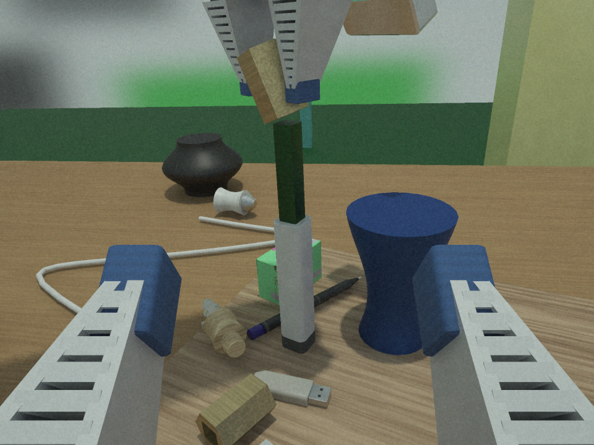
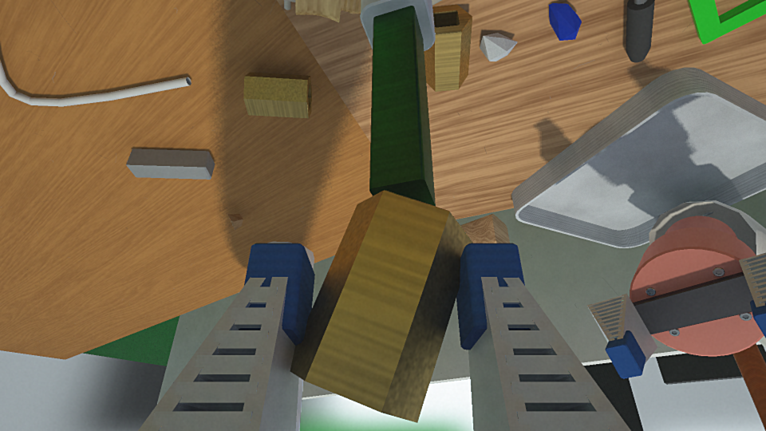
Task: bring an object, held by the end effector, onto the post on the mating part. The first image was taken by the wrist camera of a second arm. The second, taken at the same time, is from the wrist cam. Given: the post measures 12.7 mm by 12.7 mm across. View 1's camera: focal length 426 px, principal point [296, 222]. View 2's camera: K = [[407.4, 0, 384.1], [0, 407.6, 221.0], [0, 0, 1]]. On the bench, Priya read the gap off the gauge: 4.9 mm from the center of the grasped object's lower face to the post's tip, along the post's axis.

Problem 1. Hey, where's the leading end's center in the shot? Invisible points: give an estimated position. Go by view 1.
[286, 115]

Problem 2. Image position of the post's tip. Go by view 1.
[287, 122]

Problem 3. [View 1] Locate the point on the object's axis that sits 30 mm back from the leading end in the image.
[266, 63]

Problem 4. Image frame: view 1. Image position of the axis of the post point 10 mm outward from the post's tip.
[286, 105]

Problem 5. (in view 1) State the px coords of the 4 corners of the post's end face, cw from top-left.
[272, 124], [284, 119], [302, 121], [290, 125]

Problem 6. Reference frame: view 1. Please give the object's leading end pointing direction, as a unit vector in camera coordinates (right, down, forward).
[0.38, 0.89, 0.24]

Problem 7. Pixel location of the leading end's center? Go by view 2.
[414, 222]

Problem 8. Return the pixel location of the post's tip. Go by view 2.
[403, 199]

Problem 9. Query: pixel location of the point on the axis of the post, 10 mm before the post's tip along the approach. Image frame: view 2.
[404, 237]

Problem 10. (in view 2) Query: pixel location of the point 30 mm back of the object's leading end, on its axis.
[366, 351]

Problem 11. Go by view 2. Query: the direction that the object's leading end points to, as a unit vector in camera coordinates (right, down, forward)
[0.35, -0.87, 0.34]

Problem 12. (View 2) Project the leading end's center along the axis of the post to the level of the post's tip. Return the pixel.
[413, 203]

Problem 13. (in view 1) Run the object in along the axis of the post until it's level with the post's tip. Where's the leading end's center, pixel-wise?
[287, 123]

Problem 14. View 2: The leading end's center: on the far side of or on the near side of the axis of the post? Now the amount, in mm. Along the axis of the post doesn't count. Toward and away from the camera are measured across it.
far side, 2 mm

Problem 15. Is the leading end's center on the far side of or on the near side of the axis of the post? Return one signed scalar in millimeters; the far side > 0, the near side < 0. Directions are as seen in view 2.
2

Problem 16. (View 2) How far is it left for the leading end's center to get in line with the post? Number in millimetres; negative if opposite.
2

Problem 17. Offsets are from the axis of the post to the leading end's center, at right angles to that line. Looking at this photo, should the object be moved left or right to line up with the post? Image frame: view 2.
It should be moved left.

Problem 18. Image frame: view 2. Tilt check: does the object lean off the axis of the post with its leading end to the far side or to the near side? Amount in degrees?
near side, 7°

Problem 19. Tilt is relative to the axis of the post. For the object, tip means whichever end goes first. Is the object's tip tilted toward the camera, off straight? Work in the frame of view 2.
Yes.

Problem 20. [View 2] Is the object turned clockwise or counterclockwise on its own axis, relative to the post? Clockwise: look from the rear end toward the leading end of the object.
clockwise

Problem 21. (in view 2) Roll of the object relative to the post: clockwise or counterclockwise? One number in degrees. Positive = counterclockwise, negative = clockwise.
-18

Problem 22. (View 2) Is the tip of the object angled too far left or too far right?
Too far right

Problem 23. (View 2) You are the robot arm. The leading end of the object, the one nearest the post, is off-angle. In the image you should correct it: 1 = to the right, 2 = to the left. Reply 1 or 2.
2

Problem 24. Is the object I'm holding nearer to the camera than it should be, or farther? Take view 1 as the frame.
It's nearer than it should be.
